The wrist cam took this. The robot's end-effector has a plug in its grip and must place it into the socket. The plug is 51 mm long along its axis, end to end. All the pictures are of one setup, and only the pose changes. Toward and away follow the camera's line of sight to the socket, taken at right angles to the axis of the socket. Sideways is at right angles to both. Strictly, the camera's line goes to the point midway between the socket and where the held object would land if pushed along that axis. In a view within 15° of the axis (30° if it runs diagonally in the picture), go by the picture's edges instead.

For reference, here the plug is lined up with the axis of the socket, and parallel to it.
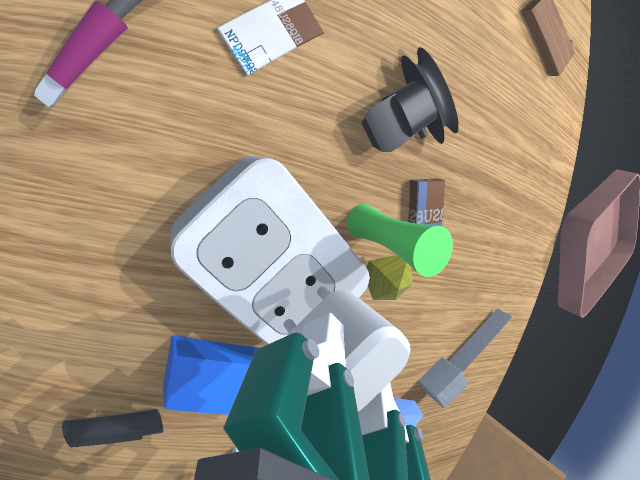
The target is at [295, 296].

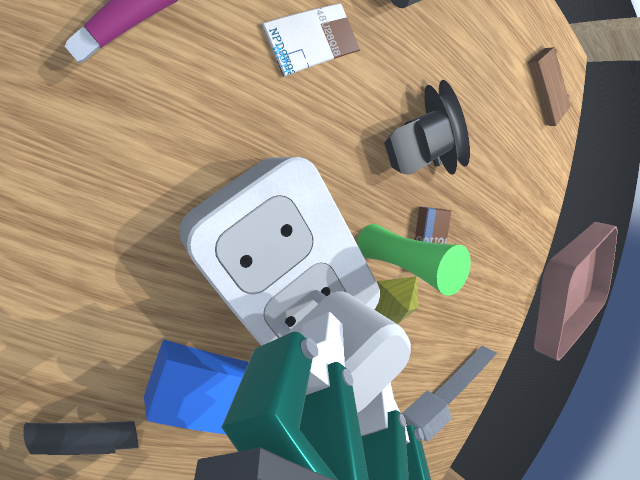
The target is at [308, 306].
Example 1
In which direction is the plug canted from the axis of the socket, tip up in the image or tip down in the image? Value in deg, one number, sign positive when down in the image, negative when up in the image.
-1
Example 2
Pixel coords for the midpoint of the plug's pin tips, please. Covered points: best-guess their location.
[297, 310]
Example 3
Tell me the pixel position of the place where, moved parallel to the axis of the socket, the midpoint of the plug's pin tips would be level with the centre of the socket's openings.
[297, 309]
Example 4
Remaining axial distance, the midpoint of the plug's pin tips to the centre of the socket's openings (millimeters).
0.3 mm

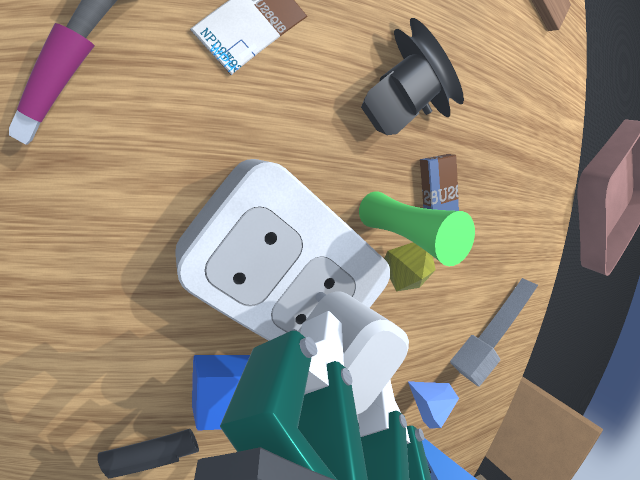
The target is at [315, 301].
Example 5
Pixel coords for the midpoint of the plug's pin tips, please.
[306, 315]
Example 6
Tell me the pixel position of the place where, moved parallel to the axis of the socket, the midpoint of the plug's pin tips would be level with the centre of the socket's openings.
[305, 314]
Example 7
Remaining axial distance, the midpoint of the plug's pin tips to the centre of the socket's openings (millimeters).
1.0 mm

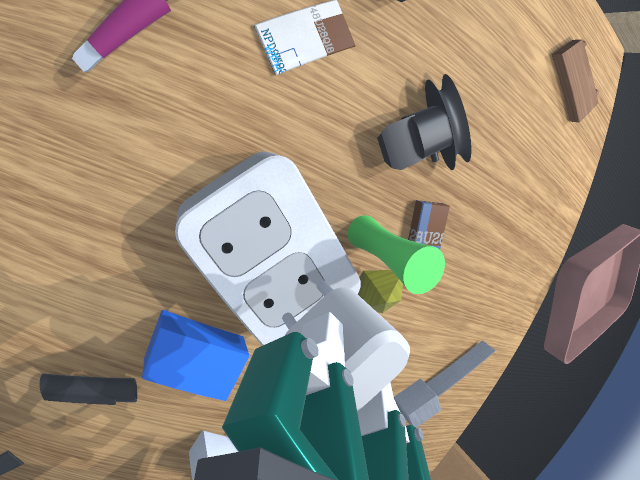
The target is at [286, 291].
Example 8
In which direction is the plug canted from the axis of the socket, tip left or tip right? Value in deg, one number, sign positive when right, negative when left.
-4
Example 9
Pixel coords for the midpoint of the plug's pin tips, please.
[303, 300]
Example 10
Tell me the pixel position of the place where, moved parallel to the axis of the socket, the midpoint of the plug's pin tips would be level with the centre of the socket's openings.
[291, 282]
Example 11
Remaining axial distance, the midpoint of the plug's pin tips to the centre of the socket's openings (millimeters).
17.9 mm

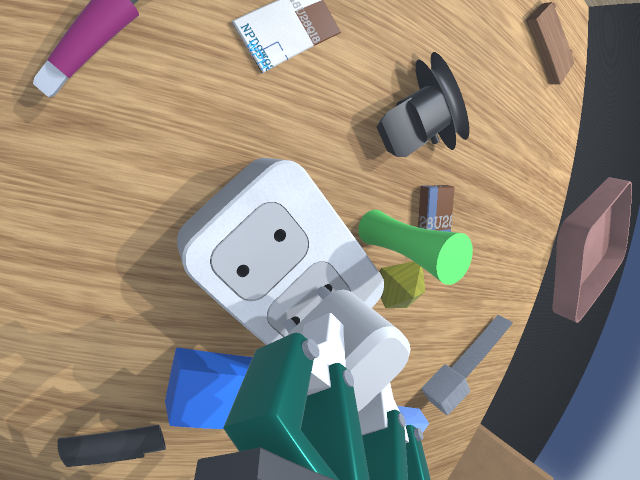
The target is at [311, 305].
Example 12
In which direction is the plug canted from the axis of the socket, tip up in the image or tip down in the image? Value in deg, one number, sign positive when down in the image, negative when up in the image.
-2
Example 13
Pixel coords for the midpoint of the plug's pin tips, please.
[304, 307]
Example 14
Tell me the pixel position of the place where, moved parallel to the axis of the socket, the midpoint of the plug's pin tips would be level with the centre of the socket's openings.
[303, 305]
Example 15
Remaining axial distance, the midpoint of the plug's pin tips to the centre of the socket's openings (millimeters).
1.2 mm

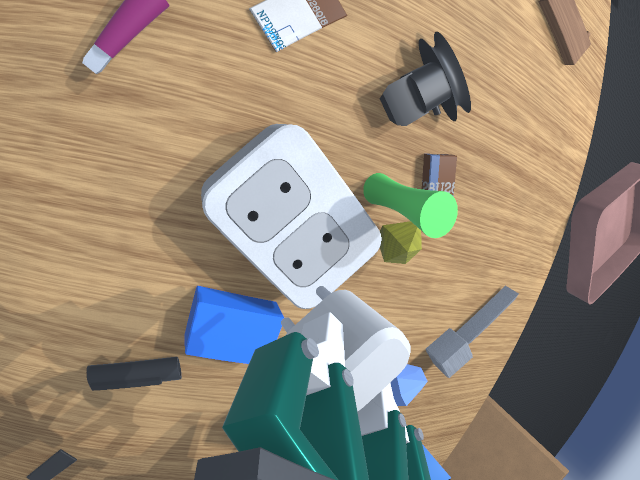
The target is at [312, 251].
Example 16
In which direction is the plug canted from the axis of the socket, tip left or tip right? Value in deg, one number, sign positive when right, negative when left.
-5
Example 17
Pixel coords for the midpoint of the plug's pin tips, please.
[302, 305]
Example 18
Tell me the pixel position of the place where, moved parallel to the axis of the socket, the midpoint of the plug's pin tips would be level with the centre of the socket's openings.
[284, 275]
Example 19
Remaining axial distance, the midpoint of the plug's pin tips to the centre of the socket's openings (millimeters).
29.9 mm

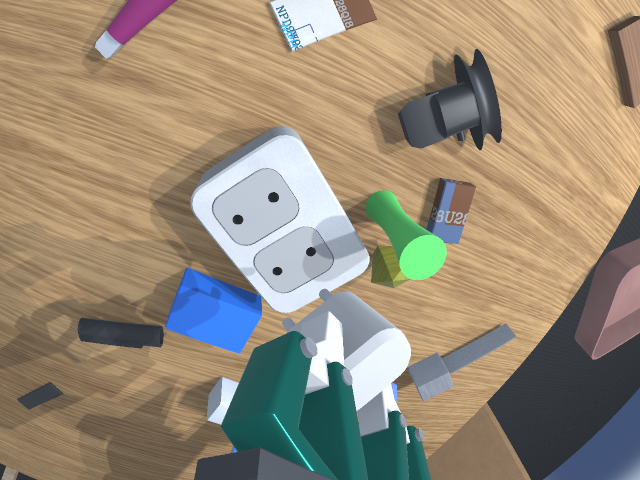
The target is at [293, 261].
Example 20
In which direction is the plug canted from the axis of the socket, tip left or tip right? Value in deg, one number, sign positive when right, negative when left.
-16
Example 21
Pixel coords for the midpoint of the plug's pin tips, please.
[305, 307]
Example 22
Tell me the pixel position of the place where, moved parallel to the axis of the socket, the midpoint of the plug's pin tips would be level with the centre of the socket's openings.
[297, 267]
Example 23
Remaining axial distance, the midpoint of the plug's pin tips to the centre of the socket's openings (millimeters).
31.8 mm
